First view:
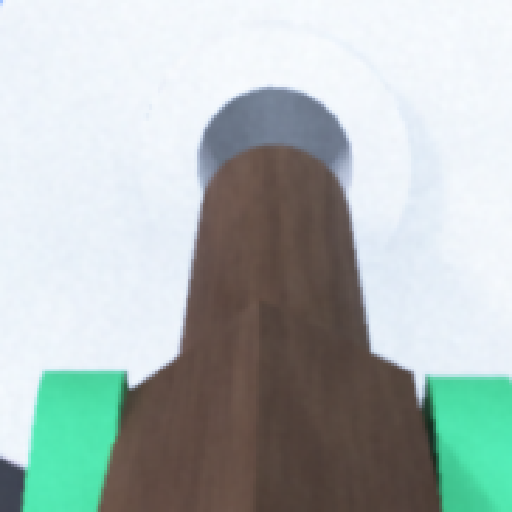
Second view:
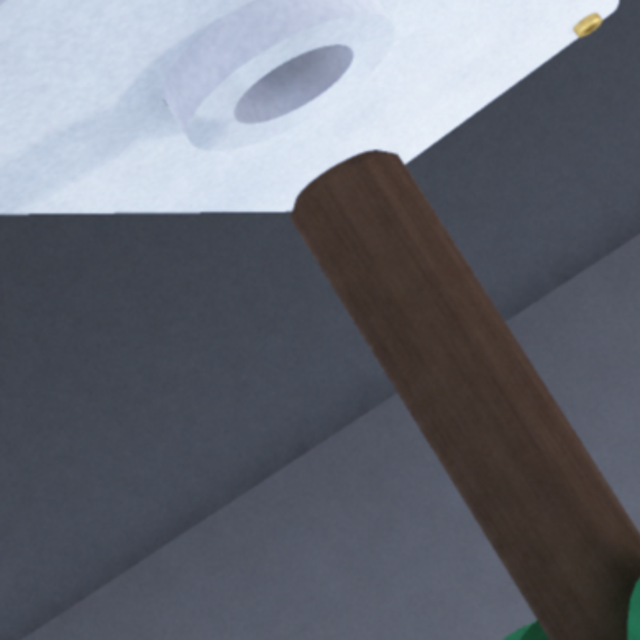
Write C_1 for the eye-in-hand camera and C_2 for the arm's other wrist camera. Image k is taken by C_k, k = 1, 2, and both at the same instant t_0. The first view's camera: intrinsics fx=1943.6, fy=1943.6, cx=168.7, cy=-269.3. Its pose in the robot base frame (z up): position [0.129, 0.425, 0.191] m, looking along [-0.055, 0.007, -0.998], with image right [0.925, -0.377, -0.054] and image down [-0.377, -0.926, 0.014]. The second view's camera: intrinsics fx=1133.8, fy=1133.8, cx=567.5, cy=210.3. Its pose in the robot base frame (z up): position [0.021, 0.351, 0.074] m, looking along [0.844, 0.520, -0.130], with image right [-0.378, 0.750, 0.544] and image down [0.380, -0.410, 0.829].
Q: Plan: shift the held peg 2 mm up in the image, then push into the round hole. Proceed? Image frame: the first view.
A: Yes. It's already straight, so go ahead.
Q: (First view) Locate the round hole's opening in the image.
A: (274, 164)
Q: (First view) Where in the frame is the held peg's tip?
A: (274, 216)
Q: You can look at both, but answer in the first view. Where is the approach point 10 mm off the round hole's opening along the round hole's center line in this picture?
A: (274, 196)
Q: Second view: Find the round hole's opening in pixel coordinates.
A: (295, 85)
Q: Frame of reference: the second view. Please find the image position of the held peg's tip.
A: (339, 177)
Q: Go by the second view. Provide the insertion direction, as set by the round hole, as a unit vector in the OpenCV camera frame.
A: [-0.54, -0.83, 0.13]
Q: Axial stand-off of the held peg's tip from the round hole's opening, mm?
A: 10 mm
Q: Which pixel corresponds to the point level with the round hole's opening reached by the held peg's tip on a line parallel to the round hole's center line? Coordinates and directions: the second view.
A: (282, 87)
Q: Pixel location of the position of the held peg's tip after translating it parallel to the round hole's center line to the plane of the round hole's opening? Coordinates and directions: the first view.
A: (274, 183)
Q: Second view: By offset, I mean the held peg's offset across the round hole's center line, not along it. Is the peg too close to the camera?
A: Yes.
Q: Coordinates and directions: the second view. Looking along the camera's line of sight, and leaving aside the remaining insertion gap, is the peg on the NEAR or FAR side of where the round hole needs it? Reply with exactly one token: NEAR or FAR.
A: NEAR
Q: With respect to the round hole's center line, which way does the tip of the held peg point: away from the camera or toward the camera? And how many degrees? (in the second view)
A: 0.0°
